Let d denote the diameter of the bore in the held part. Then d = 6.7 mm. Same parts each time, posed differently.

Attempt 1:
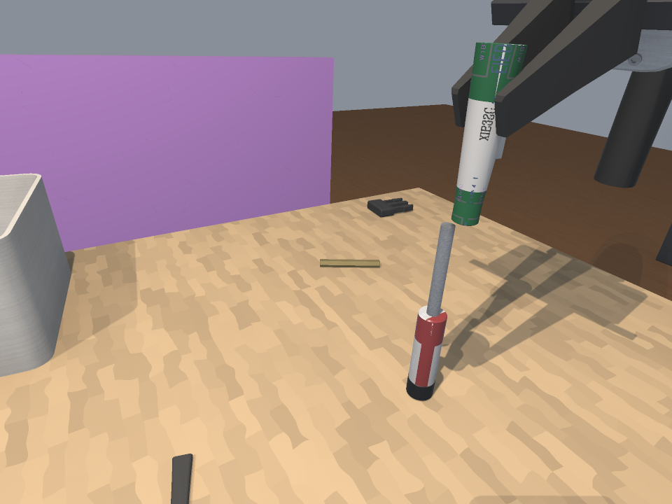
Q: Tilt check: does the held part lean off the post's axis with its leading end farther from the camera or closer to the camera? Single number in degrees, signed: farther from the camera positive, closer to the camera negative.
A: 1
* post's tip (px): (448, 225)
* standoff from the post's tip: 3 mm

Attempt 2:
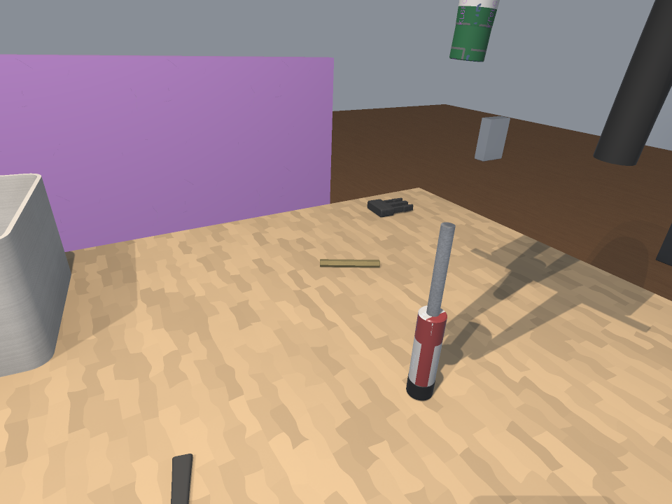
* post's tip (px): (448, 225)
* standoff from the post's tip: 65 mm
